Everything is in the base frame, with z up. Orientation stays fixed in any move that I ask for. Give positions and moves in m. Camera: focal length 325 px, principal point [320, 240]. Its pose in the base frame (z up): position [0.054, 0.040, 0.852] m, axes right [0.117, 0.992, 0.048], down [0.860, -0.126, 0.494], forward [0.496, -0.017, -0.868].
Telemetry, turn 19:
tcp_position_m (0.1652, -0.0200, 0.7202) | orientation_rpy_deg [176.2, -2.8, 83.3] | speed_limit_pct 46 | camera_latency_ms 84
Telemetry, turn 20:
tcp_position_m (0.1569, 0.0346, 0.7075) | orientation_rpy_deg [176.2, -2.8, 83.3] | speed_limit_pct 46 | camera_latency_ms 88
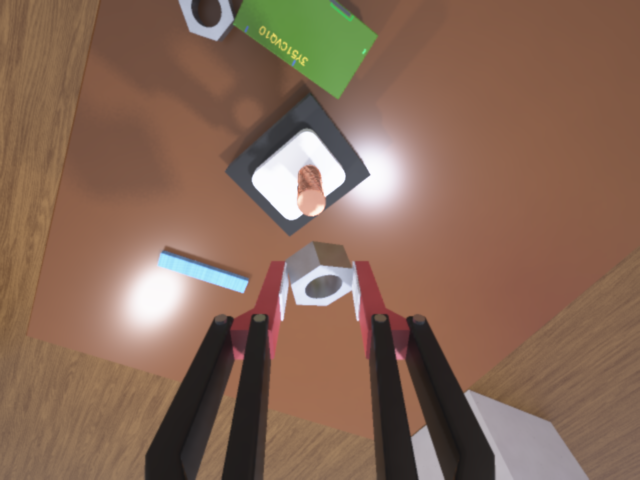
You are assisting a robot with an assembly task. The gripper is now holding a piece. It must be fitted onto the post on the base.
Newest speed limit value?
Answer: 46%

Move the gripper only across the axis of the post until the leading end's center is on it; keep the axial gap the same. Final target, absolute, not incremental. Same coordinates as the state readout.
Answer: (0.1417, 0.0351, 0.7075)
